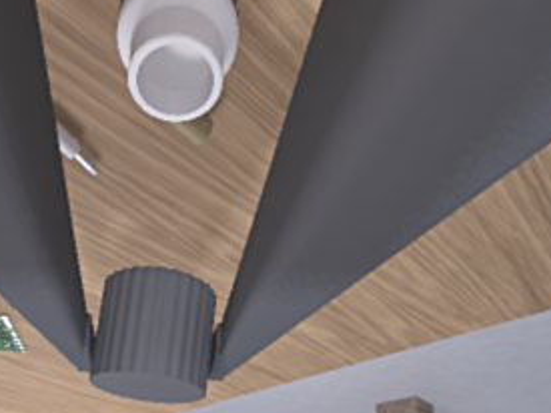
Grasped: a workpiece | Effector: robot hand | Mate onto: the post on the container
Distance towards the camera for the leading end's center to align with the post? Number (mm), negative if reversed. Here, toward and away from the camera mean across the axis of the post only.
12
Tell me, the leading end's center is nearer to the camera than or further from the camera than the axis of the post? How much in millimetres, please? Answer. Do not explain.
Further, 12 mm
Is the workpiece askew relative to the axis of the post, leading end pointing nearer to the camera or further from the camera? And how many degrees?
Nearer, 5 degrees
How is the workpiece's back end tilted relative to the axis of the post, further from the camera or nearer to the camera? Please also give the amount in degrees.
Further, 5 degrees
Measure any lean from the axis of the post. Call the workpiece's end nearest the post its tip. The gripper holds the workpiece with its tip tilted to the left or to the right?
The tip is tilted to the right.
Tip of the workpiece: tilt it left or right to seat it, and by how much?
Left by 4°
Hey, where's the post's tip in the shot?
(175, 82)
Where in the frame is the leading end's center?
(160, 293)
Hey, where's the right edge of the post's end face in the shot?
(220, 85)
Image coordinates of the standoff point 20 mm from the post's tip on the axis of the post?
(172, 131)
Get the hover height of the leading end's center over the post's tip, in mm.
71 mm
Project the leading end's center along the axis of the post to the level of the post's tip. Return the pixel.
(170, 114)
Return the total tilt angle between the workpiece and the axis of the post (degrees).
6 degrees
